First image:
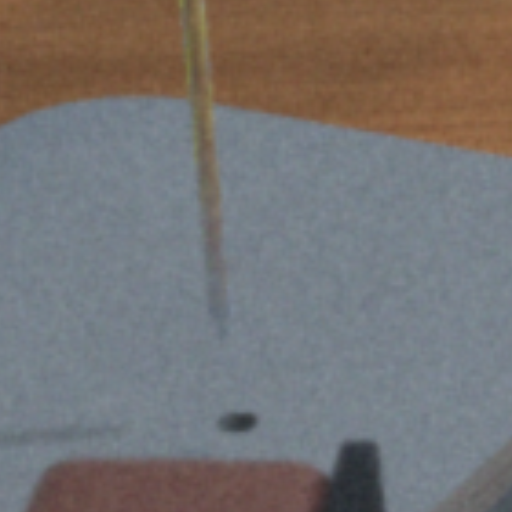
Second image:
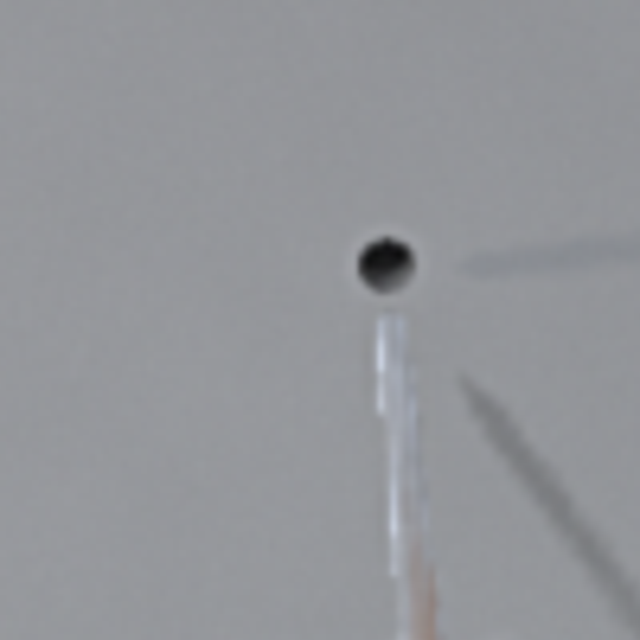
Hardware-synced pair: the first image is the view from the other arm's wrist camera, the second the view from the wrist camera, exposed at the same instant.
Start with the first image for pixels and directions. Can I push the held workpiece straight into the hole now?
Yes. It's lined up and straight, so guide it straight in.
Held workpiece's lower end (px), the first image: (223, 344)
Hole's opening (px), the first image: (236, 422)
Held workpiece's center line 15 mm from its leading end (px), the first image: (209, 188)
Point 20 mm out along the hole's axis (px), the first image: (218, 217)
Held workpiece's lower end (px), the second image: (390, 313)
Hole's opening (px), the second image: (386, 266)
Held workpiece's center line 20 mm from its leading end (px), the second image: (401, 431)
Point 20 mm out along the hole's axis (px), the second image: (396, 371)
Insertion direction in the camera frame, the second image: [0.02, -0.51, 0.86]
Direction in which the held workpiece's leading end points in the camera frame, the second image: [0.01, -0.51, 0.86]
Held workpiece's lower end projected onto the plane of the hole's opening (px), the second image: (386, 276)
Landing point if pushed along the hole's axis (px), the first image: (230, 420)
